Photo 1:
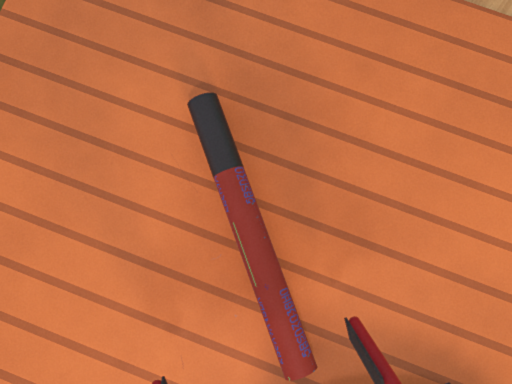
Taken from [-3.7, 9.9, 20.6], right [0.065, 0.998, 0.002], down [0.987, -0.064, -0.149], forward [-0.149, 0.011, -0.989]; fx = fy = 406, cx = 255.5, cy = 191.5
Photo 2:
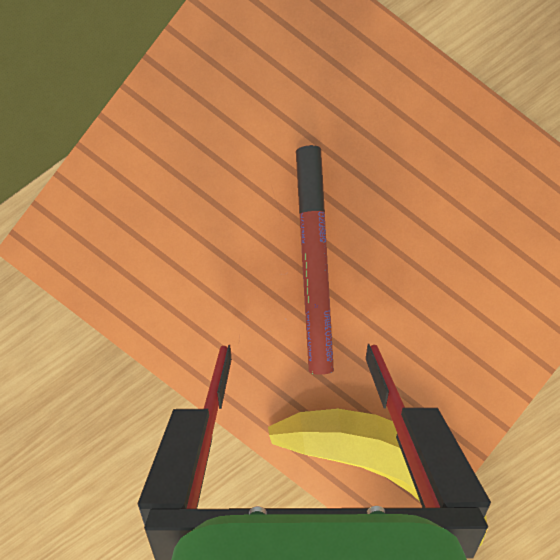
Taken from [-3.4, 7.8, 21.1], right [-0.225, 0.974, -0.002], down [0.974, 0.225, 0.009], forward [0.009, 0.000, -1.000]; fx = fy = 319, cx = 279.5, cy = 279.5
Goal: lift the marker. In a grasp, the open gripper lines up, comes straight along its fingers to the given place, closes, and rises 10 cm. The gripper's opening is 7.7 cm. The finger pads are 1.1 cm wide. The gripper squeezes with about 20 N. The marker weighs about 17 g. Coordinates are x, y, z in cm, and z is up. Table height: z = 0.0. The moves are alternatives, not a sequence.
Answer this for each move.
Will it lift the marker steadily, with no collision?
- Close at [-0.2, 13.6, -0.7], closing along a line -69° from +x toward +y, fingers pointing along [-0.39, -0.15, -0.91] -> No
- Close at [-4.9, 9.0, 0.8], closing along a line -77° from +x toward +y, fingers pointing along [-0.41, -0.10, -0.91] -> Yes
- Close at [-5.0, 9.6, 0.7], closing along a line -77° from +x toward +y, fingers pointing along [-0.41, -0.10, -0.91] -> Yes
